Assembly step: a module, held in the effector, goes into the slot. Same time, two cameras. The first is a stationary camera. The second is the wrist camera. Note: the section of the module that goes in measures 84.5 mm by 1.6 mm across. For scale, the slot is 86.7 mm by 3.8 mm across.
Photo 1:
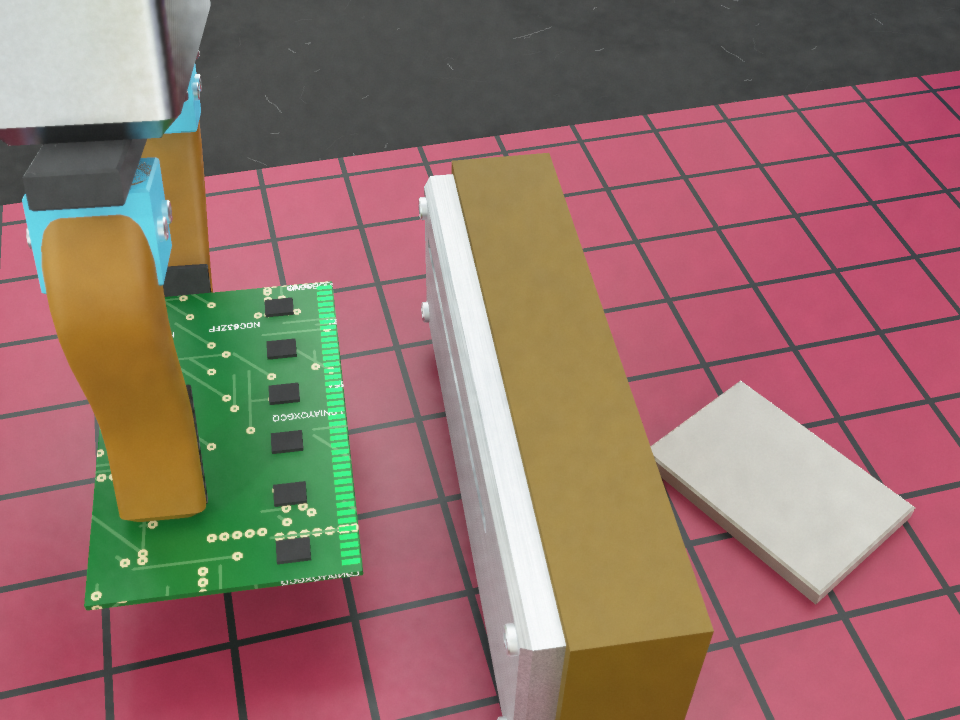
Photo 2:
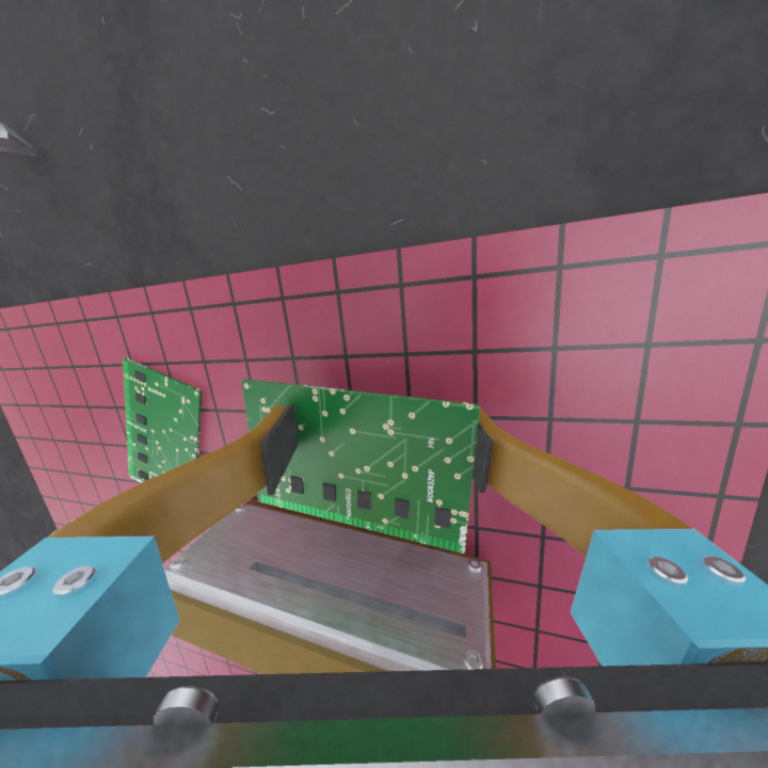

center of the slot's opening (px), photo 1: (453, 368)
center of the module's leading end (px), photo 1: (346, 411)
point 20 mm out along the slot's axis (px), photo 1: (363, 377)
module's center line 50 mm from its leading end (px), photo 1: (117, 437)
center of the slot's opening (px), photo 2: (347, 594)
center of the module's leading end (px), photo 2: (350, 523)
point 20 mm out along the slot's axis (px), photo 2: (345, 553)
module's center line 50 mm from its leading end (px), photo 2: (346, 401)
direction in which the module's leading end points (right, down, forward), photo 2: [0.00, 0.96, 0.29]
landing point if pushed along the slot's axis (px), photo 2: (352, 573)
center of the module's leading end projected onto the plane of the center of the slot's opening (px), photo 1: (454, 400)
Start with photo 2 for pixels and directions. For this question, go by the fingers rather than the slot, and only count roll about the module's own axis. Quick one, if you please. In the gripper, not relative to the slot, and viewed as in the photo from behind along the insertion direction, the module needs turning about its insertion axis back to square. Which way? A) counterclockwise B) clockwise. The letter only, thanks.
A
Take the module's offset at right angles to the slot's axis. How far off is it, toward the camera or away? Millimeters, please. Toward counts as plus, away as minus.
-8.8 mm
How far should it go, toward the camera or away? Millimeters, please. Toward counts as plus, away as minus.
+8.8 mm
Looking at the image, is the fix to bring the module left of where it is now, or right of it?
The fix is to bring it left.
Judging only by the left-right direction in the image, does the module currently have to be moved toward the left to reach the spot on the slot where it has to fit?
Yes
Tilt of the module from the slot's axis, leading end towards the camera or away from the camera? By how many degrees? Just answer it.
0 degrees
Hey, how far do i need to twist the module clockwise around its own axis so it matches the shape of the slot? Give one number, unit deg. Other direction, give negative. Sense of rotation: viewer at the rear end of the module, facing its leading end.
-1
